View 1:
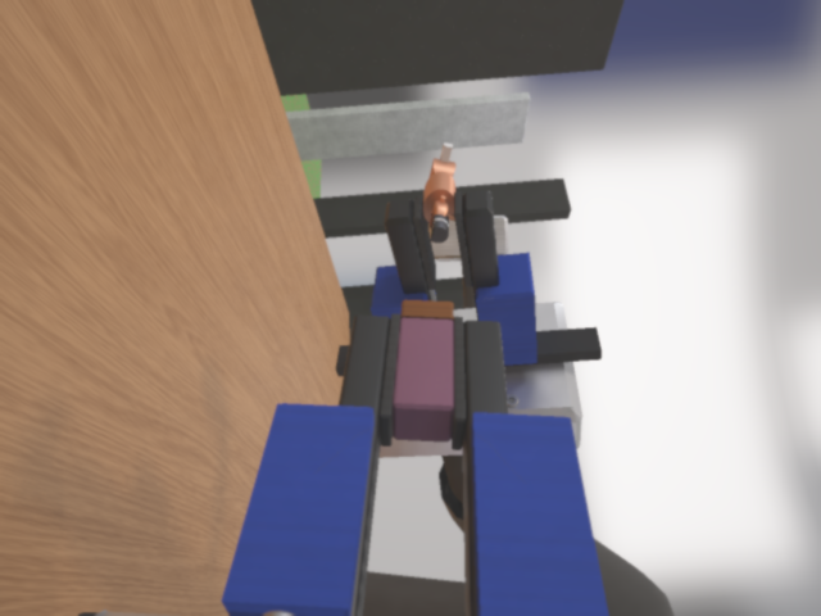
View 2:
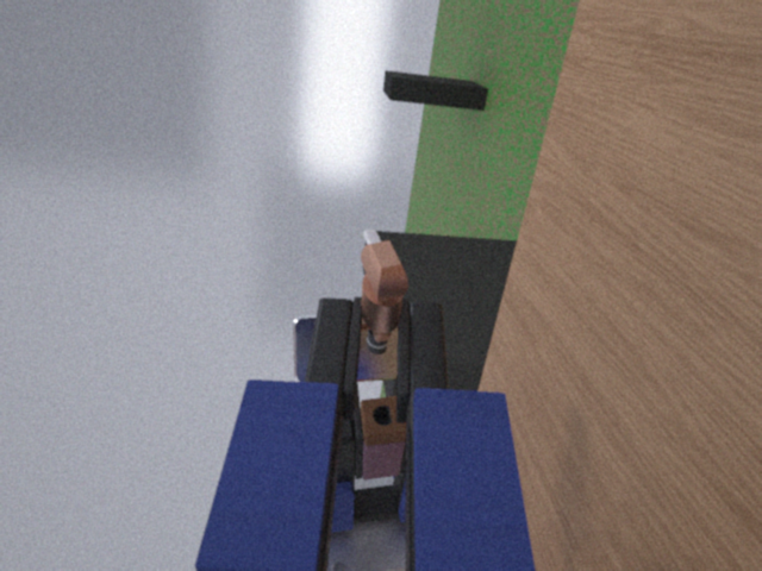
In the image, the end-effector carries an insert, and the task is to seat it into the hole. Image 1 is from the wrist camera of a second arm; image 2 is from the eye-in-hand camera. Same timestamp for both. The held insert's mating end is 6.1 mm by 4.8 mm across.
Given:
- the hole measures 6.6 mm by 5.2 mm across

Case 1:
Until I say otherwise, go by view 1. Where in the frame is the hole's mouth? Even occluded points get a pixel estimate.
(427, 318)
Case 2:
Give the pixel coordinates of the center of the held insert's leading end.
(438, 235)
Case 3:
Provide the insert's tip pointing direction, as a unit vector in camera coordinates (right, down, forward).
[-0.05, 0.67, -0.74]
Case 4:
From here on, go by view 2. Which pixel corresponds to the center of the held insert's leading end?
(377, 346)
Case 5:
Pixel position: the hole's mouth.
(383, 415)
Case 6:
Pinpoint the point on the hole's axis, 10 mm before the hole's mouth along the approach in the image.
(385, 399)
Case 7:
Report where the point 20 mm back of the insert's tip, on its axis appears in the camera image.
(381, 301)
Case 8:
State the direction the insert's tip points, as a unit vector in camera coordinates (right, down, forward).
[-0.06, 0.67, 0.74]
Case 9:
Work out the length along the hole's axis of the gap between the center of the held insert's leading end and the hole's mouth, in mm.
27.3
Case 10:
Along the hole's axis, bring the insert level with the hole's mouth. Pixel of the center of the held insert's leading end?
(373, 395)
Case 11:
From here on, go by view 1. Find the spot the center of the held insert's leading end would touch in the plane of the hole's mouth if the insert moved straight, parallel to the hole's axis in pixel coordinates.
(436, 298)
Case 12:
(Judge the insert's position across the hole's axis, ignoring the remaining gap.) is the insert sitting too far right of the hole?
yes
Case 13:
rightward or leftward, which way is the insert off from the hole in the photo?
rightward
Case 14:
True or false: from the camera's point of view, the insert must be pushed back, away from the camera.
True
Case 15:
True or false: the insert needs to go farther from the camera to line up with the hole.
True
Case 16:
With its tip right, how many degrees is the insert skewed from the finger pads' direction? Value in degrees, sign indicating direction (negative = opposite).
1
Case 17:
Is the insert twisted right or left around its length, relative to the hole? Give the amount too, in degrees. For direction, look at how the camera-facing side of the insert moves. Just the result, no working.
10° right
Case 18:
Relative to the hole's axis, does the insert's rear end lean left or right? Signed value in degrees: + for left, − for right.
0
